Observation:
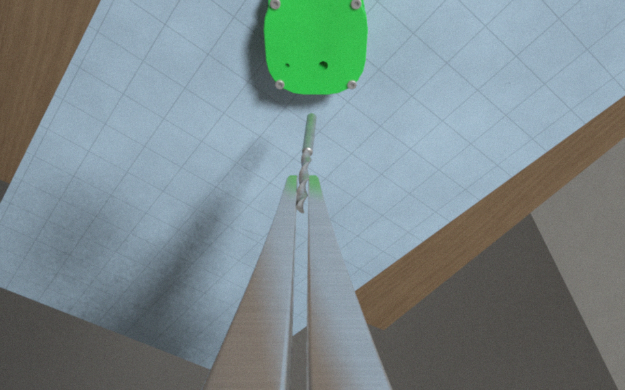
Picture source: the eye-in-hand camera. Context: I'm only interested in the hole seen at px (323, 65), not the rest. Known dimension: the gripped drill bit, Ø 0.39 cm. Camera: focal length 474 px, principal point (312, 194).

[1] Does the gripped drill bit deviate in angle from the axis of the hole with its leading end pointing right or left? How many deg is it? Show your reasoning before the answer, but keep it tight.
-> Leading end at (311, 116)
50 mm back along its center line: (301, 197)
If it were straight, that would be at (309, 196)
The difference has a component of 7.6 px left
At about 3.08 px/mm, that's 7.6 / 3.08 = 2.5 mm
Its back end leans asin(2.5 / 50) = 3° that way, so its leading end points right
Final answer: 3° right
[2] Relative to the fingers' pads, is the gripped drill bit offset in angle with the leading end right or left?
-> Right
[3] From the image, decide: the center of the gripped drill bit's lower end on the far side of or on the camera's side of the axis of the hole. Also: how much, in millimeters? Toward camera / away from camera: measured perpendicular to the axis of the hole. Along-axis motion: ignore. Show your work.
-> Leading end at (311, 116), hole at (323, 65)
Gap along the axis ≈ 26.5 mm
Pushed straight in, it lands at (312, 86)
Its miss has a component of 20.6 px away from the camera
Scale that way ≈ 2.1 px/mm
Offset = 20.6 / 2.1 = 9.8 mm
Final answer: 9.8 mm to the far side
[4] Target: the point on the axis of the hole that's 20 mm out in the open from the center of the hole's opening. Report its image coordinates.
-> (323, 87)
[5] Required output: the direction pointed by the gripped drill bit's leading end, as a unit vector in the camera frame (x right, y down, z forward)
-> [0.07, -0.65, 0.76]
